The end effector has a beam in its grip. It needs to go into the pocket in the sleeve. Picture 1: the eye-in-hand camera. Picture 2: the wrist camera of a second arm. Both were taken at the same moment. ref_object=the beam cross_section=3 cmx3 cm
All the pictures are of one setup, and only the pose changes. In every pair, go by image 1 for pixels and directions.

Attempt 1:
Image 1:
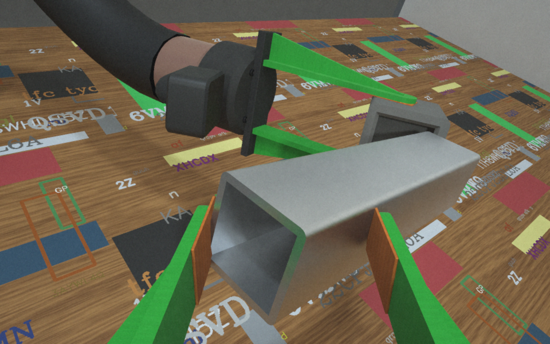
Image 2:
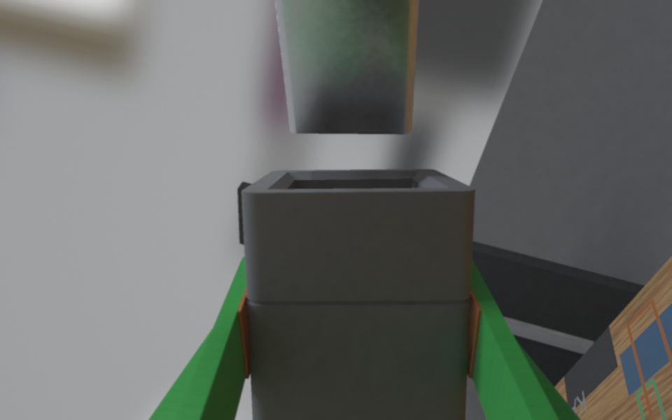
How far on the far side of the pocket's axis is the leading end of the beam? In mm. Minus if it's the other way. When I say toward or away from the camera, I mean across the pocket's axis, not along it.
10.0

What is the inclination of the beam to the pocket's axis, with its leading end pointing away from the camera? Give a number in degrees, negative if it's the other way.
15

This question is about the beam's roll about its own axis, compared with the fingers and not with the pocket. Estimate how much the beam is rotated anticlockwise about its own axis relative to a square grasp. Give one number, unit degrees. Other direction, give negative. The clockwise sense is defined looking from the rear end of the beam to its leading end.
-18

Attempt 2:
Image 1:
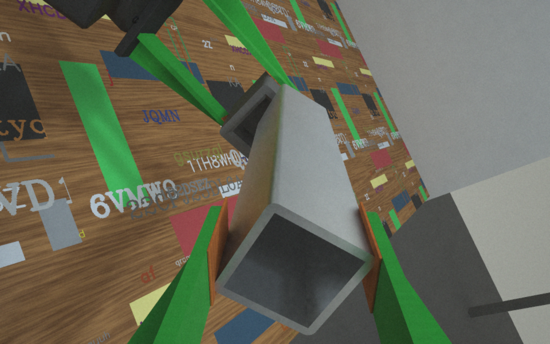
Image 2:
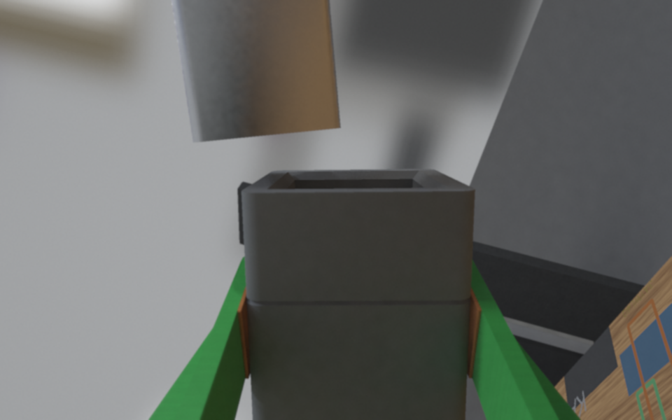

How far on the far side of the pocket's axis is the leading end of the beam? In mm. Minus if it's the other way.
-16.1

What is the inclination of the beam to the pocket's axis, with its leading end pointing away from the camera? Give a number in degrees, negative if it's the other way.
5

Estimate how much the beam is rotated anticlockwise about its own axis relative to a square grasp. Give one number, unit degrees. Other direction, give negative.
-30
